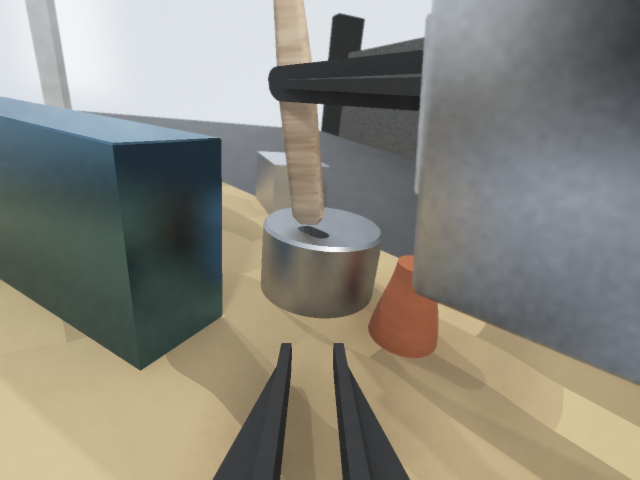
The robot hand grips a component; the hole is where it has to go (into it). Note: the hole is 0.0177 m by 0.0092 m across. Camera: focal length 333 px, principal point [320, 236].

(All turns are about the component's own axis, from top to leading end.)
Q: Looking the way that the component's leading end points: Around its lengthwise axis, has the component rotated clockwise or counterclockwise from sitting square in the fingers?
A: counterclockwise
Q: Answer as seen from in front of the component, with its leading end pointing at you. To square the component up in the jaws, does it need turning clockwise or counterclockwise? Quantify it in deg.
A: counterclockwise, 29.7 degrees
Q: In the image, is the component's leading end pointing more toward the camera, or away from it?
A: away
